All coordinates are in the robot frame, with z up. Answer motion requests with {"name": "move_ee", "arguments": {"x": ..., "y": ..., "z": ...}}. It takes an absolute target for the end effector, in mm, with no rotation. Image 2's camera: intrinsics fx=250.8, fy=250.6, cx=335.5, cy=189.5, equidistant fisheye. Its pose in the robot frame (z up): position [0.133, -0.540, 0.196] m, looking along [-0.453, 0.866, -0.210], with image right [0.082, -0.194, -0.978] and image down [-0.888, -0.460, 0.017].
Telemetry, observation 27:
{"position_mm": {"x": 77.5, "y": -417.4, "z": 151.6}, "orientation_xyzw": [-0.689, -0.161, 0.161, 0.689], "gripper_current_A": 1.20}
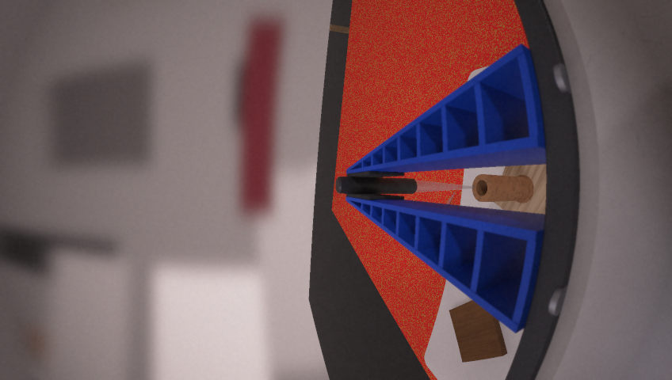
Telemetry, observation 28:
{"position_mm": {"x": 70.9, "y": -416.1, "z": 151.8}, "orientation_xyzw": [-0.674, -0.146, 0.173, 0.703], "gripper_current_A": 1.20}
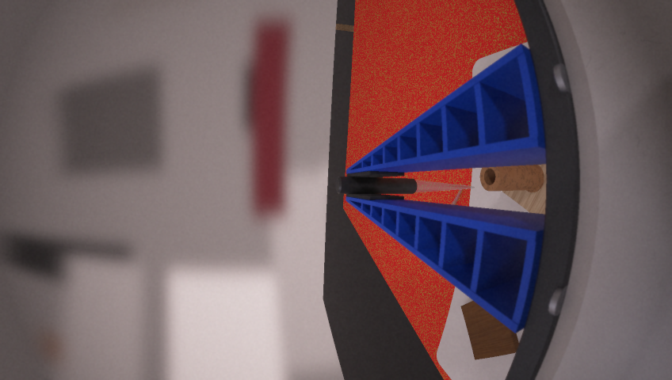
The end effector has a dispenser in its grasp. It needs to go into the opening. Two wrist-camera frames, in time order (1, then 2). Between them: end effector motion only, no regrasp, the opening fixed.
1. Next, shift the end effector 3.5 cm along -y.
{"name": "move_ee", "arguments": {"x": 70.9, "y": -451.1, "z": 151.8}}
